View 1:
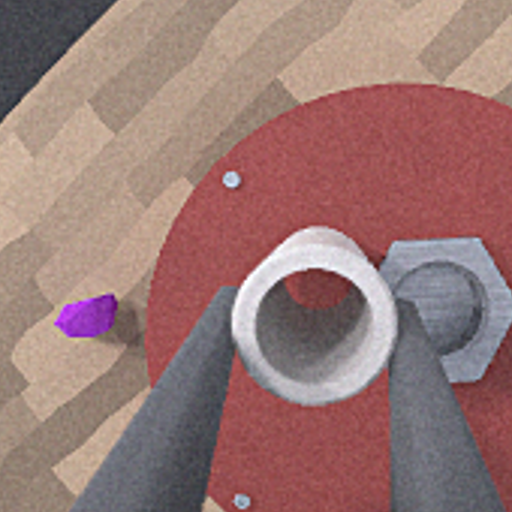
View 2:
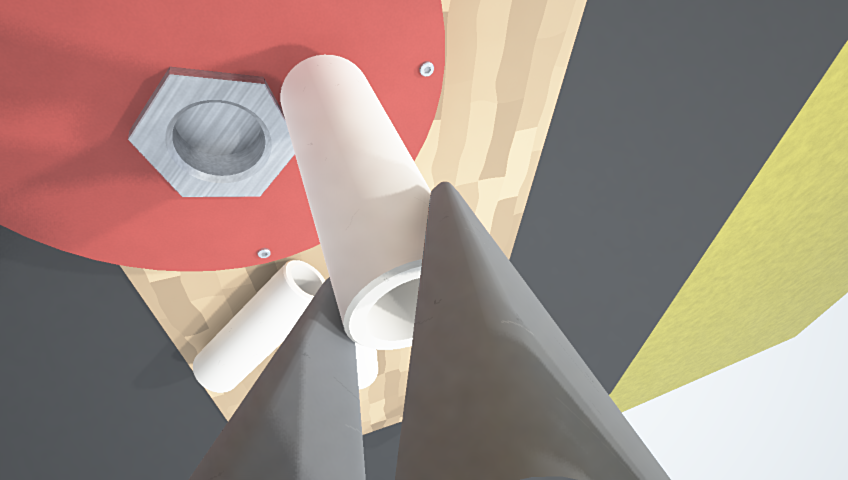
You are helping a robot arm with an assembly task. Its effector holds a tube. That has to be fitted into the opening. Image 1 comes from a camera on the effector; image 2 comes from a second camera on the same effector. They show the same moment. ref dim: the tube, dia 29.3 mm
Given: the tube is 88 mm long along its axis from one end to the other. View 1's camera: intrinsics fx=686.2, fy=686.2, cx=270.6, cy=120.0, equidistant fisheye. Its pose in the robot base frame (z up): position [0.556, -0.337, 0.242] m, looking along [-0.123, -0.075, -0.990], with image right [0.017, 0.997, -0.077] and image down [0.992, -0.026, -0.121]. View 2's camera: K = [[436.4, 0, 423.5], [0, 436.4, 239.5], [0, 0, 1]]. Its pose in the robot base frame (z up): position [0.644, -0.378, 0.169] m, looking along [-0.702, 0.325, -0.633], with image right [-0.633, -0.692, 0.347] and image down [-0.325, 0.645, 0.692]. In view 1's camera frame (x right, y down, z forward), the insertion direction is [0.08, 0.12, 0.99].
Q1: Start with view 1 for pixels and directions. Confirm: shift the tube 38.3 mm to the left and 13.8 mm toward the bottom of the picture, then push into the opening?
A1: Not yet. That move goes the wrong way. Move the tube 38.3 mm to the right and 13.8 mm toward the bottom of the picture. Then guide it straight in.
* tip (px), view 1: (318, 275)
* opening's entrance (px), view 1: (438, 313)
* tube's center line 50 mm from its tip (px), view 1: (316, 297)
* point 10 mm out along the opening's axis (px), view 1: (444, 318)
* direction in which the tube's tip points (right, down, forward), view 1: [0.08, 0.12, 0.99]
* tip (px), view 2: (326, 98)
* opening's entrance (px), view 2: (221, 144)
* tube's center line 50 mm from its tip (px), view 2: (366, 193)
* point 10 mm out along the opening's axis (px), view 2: (222, 161)
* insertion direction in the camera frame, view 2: [-0.35, -0.69, 0.63]
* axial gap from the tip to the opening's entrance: 9.4 mm
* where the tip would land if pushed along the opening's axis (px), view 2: (320, 85)
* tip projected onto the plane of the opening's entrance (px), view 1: (318, 272)
